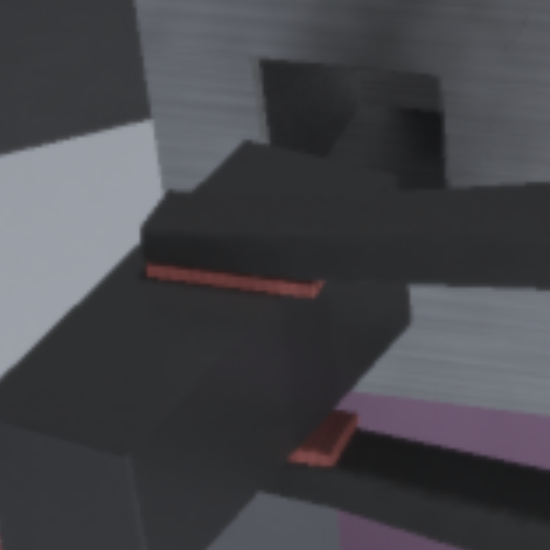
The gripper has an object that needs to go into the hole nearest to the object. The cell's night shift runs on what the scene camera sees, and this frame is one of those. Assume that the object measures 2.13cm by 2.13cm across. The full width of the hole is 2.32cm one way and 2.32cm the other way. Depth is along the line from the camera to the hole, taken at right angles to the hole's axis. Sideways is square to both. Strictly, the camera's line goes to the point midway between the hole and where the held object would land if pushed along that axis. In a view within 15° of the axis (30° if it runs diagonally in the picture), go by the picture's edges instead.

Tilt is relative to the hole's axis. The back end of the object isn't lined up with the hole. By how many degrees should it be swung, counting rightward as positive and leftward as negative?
+7.5°
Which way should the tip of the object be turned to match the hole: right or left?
Left
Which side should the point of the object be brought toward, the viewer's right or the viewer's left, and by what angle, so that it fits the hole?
The viewer's left, 7.5°
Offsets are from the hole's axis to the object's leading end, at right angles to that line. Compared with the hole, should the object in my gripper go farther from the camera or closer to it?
It should go closer to the camera.
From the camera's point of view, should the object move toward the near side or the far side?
Toward the near side.
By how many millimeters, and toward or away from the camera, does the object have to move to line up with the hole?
4.4 mm toward the camera.
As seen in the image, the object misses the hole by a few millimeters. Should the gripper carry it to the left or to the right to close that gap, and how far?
To the left, 2.7 mm
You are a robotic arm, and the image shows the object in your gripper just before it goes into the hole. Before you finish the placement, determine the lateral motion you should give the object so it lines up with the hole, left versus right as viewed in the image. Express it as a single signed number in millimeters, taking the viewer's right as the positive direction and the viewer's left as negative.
-2.7 mm
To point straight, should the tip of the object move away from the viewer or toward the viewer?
away
